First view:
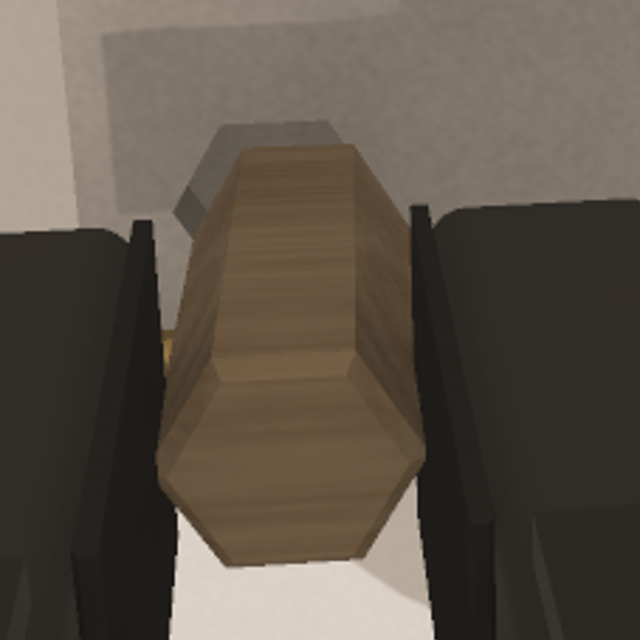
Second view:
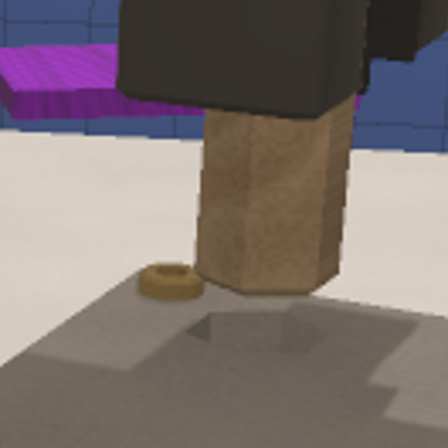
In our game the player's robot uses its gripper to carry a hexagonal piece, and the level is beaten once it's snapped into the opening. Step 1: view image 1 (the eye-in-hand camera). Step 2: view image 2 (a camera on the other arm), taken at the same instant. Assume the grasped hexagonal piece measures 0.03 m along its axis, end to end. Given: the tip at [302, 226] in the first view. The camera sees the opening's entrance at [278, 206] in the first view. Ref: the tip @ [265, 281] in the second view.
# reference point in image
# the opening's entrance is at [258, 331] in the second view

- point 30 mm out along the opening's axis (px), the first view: [280, 429]
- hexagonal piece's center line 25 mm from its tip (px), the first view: [291, 420]
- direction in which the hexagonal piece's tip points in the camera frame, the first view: [-0.14, -0.35, 0.93]
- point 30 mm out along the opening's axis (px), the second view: [279, 27]
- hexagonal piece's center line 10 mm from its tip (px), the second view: [274, 180]
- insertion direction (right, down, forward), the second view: [0.01, 0.93, 0.36]
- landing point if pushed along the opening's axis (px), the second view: [261, 338]
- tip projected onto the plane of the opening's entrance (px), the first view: [301, 192]
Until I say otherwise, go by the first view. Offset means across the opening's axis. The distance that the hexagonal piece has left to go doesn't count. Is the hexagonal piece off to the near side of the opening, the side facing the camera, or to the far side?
near
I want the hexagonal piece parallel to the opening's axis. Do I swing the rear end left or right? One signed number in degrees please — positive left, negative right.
-2.2
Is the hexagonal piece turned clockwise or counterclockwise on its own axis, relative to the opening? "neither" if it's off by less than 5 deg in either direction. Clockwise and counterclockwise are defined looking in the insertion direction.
neither
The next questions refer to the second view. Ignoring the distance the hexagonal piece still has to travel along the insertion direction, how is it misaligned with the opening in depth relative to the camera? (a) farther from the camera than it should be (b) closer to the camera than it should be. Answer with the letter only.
b
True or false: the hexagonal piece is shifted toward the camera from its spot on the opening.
True
